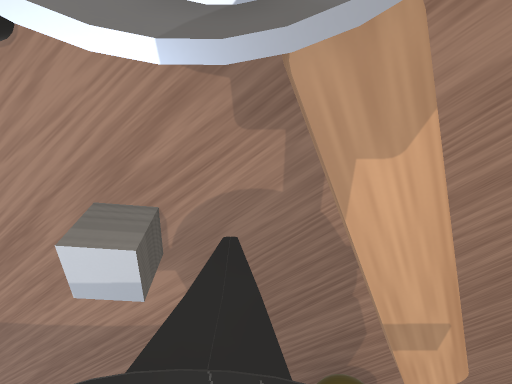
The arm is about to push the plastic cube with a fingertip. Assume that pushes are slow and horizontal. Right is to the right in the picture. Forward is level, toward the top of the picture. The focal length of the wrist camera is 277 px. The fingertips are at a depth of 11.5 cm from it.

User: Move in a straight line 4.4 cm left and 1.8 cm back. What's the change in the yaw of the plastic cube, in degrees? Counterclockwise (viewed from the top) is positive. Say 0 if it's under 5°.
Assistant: -42

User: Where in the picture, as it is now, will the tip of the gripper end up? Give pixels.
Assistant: (134, 270)

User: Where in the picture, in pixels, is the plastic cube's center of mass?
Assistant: (118, 250)

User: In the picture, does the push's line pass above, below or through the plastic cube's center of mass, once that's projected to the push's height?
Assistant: Below it
